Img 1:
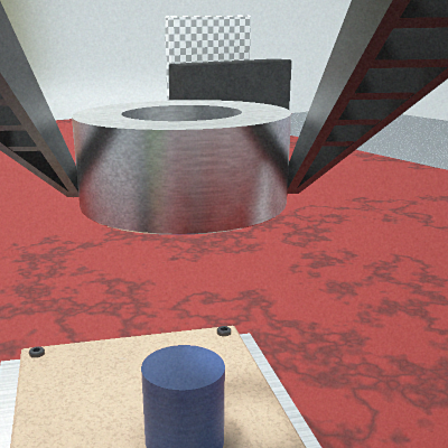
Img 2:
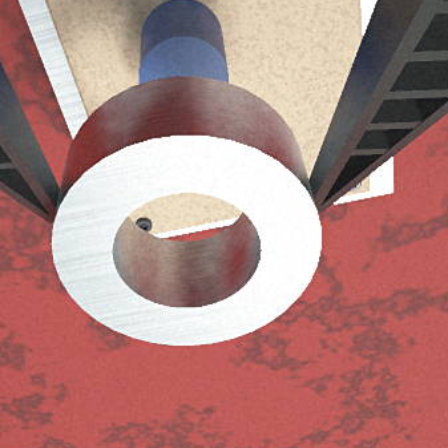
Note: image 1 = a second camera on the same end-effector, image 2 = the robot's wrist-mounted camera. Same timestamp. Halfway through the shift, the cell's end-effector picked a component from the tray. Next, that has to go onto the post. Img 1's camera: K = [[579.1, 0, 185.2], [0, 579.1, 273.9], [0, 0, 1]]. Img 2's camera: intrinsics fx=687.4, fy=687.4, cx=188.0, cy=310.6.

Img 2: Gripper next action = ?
It's lined up and straight, so slide it straight on.

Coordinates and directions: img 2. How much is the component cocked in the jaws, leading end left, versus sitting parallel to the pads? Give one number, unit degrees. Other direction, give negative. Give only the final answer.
0
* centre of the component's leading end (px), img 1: [183, 201]
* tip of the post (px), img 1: [183, 366]
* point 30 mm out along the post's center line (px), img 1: [180, 253]
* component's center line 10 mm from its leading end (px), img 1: [182, 157]
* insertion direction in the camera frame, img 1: [0.02, 0.92, 0.39]
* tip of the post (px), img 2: [183, 80]
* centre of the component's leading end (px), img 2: [184, 189]
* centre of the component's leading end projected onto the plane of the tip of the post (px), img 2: [180, 86]
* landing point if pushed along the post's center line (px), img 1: [186, 363]

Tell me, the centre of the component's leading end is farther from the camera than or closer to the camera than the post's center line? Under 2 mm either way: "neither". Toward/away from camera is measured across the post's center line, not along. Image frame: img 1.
neither

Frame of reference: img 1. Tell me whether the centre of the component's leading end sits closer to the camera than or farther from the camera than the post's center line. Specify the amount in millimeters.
1 mm farther
